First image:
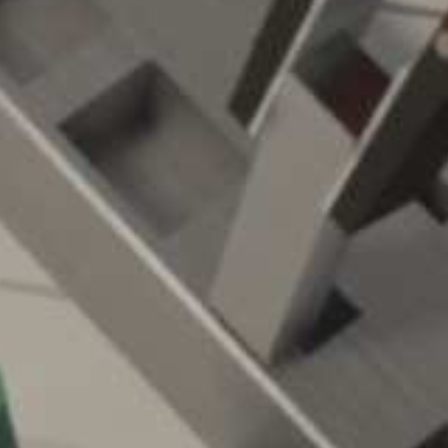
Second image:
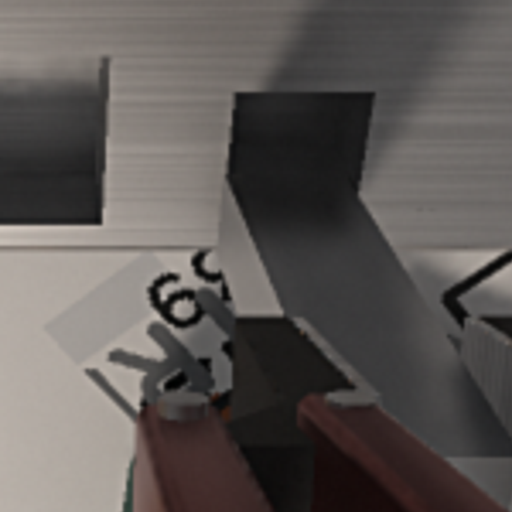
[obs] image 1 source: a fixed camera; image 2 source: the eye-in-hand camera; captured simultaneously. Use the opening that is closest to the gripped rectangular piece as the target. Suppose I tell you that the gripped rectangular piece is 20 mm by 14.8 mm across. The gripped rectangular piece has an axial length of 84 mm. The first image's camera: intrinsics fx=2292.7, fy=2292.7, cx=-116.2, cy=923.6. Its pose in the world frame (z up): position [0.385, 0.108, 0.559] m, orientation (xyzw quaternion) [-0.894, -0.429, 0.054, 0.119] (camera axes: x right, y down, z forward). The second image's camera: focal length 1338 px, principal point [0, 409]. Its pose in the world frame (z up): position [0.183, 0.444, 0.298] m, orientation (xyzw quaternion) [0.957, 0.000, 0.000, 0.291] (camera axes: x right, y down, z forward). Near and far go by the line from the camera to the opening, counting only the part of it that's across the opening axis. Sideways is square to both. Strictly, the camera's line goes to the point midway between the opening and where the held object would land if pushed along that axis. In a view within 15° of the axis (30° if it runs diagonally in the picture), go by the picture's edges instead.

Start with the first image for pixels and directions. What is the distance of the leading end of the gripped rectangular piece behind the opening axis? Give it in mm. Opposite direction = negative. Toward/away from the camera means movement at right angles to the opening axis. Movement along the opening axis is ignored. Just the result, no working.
-8.2

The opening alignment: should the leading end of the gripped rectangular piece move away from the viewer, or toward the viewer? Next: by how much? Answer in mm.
8.2 mm away

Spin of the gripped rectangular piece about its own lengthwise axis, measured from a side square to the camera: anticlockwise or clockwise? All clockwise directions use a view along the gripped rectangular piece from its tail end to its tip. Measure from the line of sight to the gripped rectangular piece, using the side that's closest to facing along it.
Clockwise

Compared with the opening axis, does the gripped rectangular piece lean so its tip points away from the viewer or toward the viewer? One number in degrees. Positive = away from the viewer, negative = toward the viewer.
-1

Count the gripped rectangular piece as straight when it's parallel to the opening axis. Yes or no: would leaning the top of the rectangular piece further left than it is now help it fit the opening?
yes

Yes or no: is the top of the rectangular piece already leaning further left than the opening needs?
no

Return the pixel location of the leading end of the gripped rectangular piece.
[260, 314]

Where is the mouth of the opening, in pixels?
[301, 301]

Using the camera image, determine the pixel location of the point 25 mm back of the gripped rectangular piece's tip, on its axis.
[283, 253]

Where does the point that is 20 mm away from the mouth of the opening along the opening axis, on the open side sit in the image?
[318, 254]

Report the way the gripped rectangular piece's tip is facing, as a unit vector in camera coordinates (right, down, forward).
[-0.04, 0.27, 0.96]

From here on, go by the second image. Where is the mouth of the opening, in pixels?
[298, 144]

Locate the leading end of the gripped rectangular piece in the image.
[279, 214]

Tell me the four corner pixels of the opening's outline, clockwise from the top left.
[234, 92], [375, 92], [358, 193], [224, 193]

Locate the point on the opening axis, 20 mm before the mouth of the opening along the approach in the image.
[322, 195]

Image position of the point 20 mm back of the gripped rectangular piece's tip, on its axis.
[304, 266]

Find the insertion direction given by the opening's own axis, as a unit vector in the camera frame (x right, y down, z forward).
[0.00, -0.56, 0.83]

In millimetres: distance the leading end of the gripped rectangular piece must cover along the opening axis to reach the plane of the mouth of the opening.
3.3 mm

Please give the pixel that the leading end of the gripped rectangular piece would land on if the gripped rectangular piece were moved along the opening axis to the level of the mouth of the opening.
[275, 206]

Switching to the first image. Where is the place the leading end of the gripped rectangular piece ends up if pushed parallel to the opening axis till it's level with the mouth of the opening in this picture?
[258, 321]
